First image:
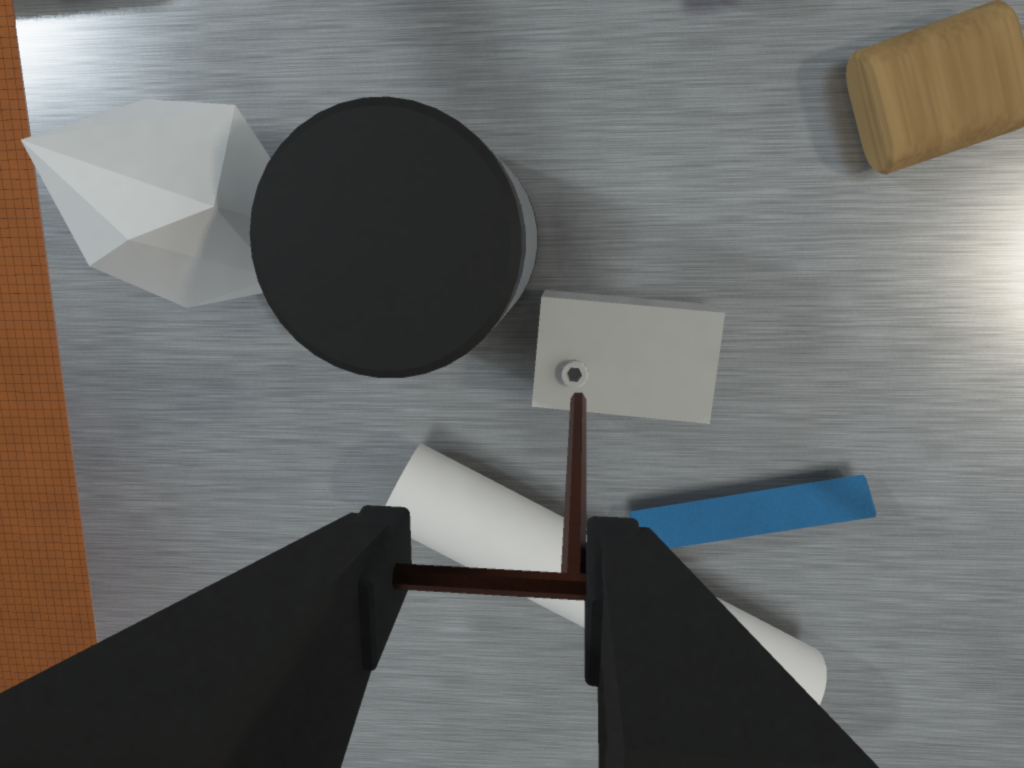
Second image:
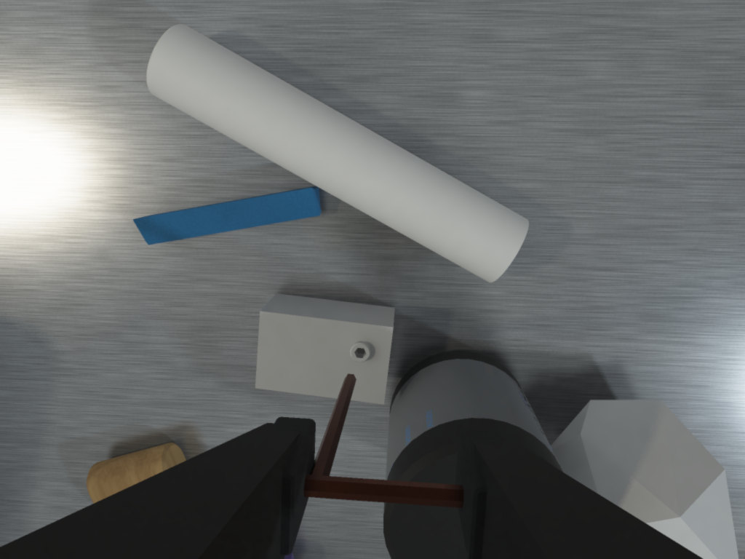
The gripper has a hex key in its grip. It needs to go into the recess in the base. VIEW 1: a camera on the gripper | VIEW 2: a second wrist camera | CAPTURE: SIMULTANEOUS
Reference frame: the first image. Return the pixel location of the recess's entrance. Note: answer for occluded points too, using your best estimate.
(574, 374)
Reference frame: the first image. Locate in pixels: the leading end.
(578, 398)
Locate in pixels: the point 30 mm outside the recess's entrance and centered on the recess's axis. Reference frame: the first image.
(574, 399)
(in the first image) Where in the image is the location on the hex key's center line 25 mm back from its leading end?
(577, 443)
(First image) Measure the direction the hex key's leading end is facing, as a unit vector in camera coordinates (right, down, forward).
[0.09, -0.34, 0.93]
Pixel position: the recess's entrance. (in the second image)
(360, 353)
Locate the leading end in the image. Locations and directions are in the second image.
(350, 378)
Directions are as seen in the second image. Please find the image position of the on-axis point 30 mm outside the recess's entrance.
(352, 388)
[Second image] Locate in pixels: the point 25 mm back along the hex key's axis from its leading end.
(342, 403)
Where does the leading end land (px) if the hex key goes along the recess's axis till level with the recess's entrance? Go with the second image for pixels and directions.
(357, 350)
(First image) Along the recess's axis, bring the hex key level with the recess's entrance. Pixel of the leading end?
(577, 378)
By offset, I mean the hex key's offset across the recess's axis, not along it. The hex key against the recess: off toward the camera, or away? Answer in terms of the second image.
toward the camera
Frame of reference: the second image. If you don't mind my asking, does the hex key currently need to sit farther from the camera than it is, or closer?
farther
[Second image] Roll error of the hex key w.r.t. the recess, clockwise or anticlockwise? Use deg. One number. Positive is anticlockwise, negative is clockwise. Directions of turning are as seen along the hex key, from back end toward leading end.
+3.7
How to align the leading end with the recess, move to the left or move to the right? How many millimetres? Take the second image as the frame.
1.2 mm right
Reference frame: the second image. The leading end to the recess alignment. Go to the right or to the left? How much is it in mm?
1.2 mm right
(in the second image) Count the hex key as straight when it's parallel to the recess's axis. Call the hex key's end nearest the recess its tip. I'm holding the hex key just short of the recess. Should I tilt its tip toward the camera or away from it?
Toward the camera.
